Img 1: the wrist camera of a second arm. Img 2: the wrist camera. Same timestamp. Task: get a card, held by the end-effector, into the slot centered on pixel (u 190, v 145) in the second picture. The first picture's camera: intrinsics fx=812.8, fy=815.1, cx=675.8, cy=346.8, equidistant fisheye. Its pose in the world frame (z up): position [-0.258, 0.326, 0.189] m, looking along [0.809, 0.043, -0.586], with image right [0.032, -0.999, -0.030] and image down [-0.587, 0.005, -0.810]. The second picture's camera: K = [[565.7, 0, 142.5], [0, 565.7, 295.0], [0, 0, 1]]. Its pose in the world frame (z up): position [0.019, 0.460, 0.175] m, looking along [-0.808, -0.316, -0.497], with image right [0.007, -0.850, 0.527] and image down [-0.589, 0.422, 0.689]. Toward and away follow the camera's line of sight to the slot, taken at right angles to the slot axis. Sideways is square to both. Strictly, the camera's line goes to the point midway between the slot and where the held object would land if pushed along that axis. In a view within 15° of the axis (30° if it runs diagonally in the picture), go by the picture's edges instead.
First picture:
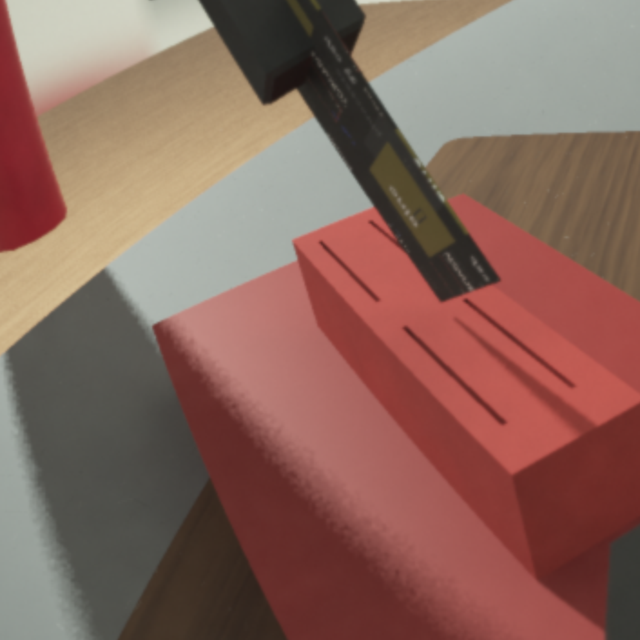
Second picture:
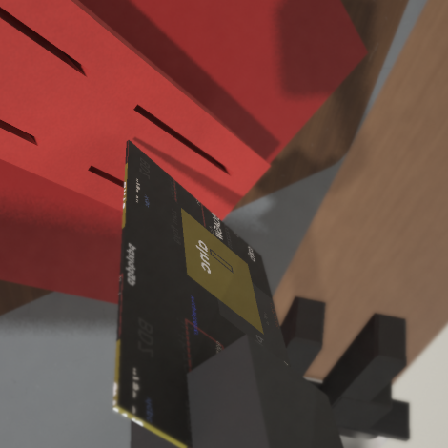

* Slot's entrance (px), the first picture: [514, 339]
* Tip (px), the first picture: [467, 293]
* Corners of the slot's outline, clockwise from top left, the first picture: [462, 301], [468, 298], [575, 384], [569, 387]
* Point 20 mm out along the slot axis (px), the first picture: [502, 273]
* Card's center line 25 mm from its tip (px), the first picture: [410, 210]
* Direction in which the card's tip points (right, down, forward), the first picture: [0.53, 0.80, 0.28]
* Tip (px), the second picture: [198, 202]
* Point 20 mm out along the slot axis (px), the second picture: [231, 185]
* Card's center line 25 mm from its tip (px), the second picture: [206, 256]
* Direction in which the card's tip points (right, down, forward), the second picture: [0.00, -0.65, 0.76]
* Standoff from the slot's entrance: 17 mm
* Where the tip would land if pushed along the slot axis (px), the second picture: [165, 167]
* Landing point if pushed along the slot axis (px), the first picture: [478, 349]
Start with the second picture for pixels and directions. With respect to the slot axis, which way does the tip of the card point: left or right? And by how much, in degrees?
Right, 17 degrees
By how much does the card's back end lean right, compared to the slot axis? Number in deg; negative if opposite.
-17
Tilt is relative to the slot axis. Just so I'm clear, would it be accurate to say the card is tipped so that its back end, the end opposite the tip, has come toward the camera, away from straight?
Yes
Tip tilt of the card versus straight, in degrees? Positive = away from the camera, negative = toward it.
+30°
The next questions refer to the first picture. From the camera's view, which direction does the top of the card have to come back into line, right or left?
Right
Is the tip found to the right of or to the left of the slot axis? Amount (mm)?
Left, 10 mm
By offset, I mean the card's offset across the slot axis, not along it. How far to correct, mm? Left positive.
-10 mm
